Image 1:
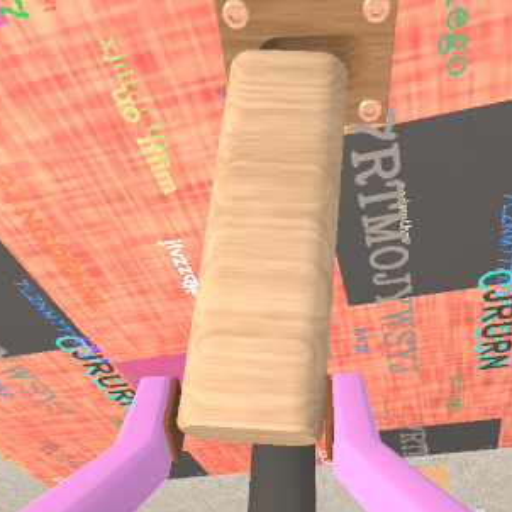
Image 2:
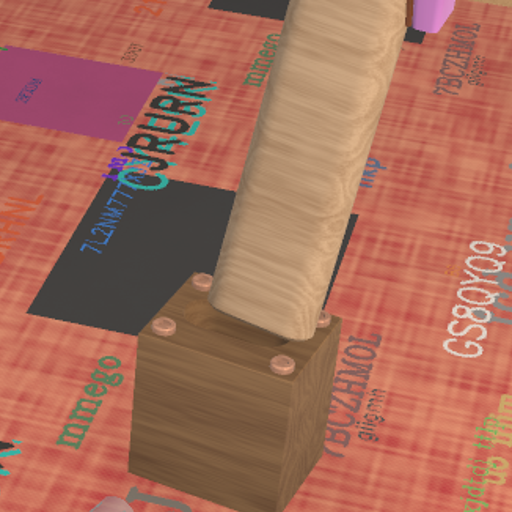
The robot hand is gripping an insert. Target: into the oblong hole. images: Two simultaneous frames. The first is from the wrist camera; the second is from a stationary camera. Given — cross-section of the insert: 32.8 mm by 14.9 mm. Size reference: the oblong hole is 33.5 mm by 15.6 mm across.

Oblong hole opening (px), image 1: (312,65)
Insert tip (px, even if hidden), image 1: (289,71)
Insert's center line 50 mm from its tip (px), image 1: (272,222)
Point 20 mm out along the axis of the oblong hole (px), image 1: (313,105)
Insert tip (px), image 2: (259,319)
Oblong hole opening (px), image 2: (237,322)
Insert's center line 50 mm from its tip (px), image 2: (306,158)
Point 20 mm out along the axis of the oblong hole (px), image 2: (244,263)
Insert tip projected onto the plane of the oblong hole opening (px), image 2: (258,329)
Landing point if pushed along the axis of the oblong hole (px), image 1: (289,64)
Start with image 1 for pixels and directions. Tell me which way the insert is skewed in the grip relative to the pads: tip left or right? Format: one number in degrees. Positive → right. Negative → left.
+5
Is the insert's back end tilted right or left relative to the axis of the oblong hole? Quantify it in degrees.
Left, 4°
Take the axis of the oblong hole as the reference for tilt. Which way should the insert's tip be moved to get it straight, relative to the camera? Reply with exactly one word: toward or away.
away
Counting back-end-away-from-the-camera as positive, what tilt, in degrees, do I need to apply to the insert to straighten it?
-13 degrees
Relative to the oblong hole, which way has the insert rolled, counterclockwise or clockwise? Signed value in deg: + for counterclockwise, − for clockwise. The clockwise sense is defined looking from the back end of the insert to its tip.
-2
